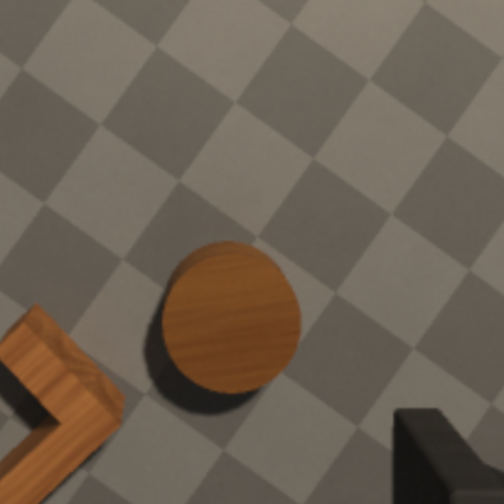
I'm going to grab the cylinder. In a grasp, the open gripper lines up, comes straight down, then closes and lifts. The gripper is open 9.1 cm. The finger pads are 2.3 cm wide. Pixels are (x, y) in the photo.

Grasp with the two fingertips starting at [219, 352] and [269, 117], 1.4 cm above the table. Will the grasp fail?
Yes.
